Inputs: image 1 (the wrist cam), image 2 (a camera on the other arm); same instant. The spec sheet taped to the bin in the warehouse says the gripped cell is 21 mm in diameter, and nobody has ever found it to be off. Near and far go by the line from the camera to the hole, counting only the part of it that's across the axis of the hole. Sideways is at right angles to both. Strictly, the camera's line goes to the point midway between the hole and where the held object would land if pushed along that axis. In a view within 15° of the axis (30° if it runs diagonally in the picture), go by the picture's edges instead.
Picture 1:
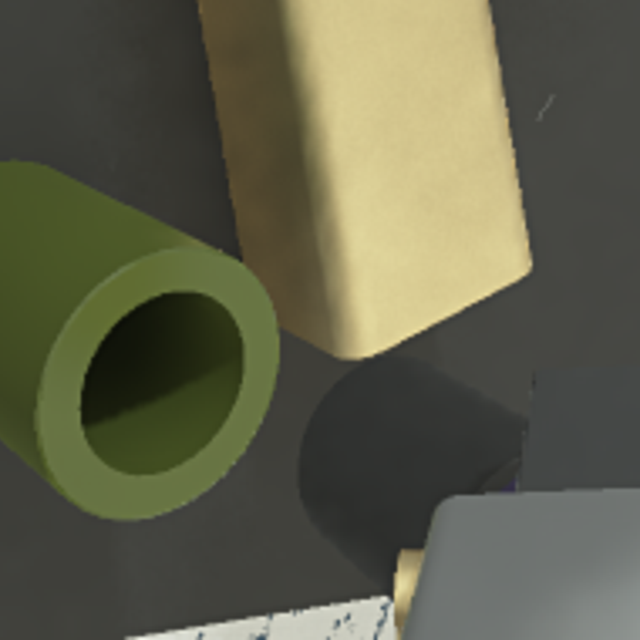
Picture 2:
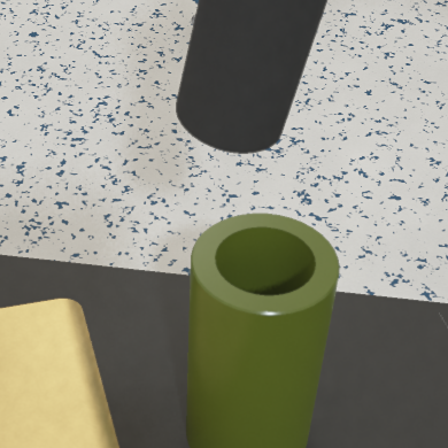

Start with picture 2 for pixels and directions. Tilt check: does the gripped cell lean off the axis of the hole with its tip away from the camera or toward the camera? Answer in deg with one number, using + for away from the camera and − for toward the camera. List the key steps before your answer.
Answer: Tip at x=229, y=118
20 mm back along its center line: x=254, y=26
If it were straight, that would be at x=235, y=20
The difference has a component of 3.2 px toward the camera
At about 2.89 px/mm, that's 3.2 / 2.89 = 1.1 mm
Its back end leans asin(1.1 / 20) = 3° that way, so its tip points away from the camera
Answer: +3
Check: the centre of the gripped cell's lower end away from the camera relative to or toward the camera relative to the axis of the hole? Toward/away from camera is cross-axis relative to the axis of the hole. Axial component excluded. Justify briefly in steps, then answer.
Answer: Picture 2: tip at x=229, y=118, hole at x=265, y=260
Picture 1: tip at x=384, y=451, hole at x=165, y=382
Let g be the gap along the axis, d the offset away from picture 2's camera, and s the offset to the right in picture 2
s ≈ -9.8 mm
In picture 2 it looks 26.1 mm out along the axis: 0.74 g + 0.67 d + 0.02 s = 26.1
In picture 1 it looks -6.4 mm across the axis (down is positive): 0.85 d + 0.52 s = -6.4
Solving: g = 36.9 mm, d = -1.5 mm
Answer: toward
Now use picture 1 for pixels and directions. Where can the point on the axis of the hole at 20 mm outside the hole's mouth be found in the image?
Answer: x=237, y=430
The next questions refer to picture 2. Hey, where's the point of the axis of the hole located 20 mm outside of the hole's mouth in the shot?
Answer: x=273, y=187
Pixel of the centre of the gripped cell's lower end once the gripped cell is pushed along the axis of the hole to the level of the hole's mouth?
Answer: x=220, y=260
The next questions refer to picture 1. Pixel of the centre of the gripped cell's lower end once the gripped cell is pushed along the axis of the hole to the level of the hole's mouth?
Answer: x=236, y=363
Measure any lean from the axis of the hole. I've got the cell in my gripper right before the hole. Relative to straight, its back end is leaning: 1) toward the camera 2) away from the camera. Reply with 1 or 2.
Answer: 1
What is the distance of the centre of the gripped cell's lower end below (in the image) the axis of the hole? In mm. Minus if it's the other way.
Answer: -6.2
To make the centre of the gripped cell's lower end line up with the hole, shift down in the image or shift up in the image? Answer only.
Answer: down
